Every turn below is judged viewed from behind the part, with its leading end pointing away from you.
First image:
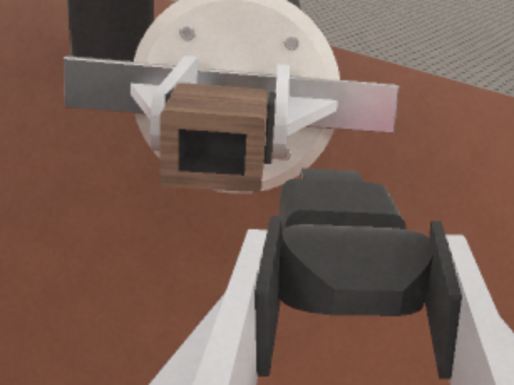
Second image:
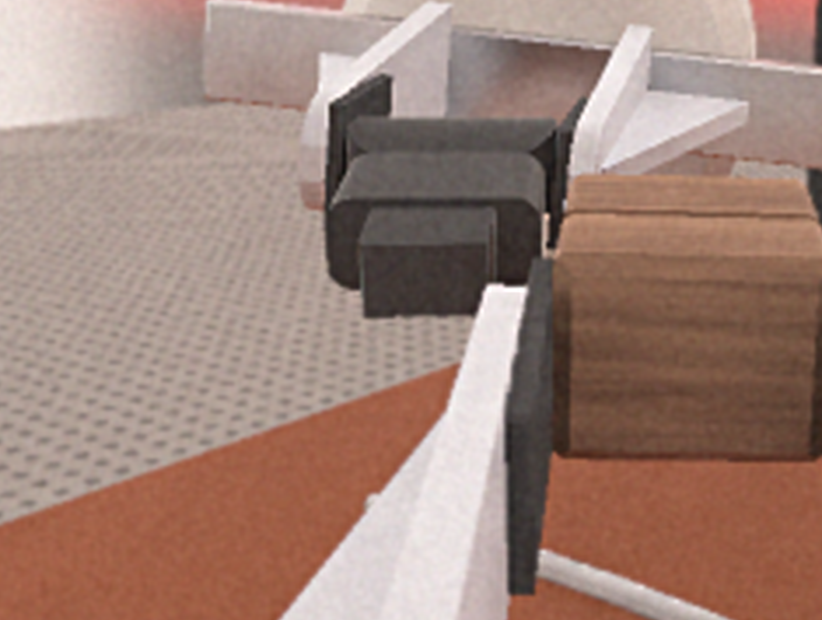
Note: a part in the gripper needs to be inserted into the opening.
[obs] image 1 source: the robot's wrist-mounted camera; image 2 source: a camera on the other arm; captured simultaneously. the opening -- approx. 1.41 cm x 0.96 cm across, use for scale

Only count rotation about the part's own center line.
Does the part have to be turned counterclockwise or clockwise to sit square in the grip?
counterclockwise
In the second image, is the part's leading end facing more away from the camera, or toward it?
toward
